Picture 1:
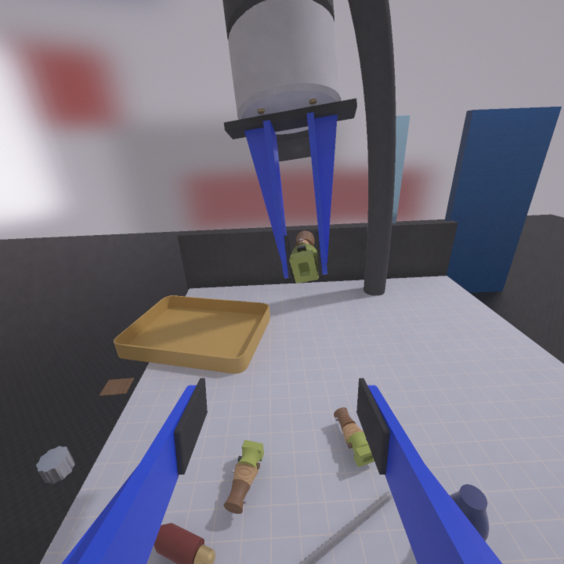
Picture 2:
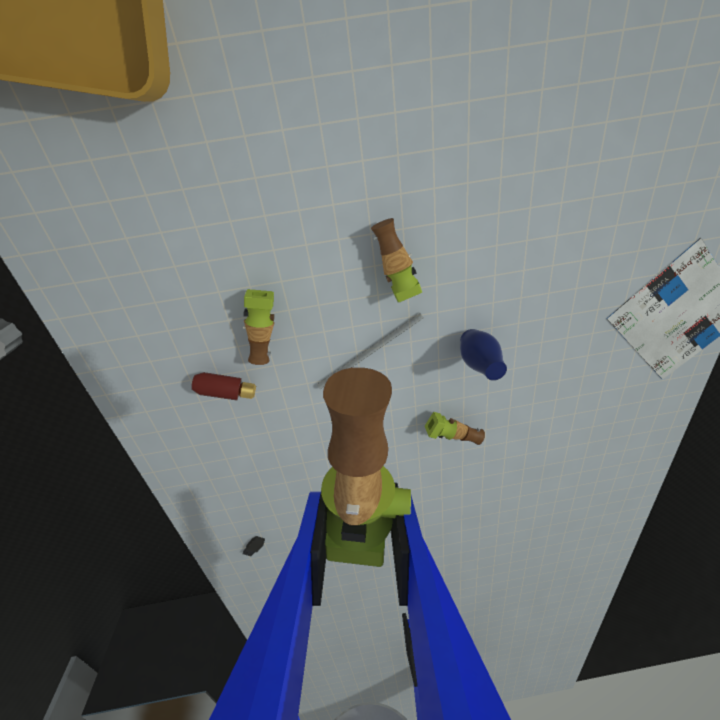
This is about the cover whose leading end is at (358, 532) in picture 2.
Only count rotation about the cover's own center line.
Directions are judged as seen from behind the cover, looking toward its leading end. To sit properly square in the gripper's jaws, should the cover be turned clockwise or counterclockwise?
Counterclockwise
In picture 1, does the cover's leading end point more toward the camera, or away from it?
Toward
